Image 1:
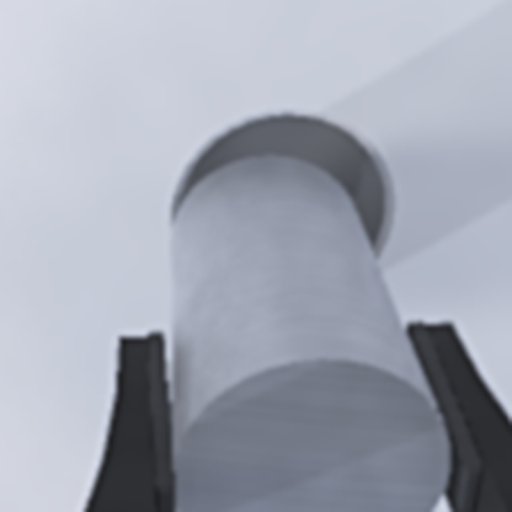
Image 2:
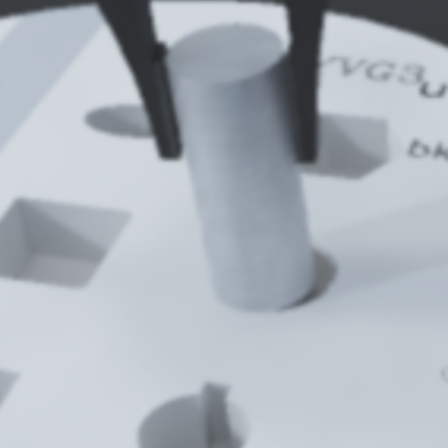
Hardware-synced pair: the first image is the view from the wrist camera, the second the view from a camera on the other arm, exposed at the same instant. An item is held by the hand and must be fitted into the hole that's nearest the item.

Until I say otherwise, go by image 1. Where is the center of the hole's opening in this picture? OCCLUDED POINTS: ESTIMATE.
[284, 214]
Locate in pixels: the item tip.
[265, 243]
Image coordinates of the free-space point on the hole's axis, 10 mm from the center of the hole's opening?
[296, 247]
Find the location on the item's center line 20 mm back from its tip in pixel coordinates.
[280, 318]
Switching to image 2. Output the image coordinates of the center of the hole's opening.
[275, 272]
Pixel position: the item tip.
[263, 279]
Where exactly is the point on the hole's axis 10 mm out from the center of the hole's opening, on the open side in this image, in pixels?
[271, 231]
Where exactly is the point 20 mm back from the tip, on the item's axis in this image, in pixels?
[249, 194]
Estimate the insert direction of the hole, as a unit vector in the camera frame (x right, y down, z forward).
[0.03, 0.70, 0.71]
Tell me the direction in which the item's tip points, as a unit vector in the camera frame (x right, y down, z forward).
[0.07, 0.70, 0.71]
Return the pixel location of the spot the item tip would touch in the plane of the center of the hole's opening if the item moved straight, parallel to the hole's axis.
[263, 282]
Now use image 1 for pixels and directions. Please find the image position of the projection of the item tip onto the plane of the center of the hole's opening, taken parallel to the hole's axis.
[265, 241]
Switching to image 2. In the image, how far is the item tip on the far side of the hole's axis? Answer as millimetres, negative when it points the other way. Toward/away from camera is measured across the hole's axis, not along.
-2.7
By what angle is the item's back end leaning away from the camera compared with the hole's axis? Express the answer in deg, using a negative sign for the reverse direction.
0
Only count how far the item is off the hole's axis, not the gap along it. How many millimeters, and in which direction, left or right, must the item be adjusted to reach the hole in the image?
2.6 mm, right
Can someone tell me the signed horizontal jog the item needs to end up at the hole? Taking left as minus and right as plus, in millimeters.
+2.6 mm
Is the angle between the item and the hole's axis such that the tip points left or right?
right
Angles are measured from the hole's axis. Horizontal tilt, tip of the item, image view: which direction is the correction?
Left
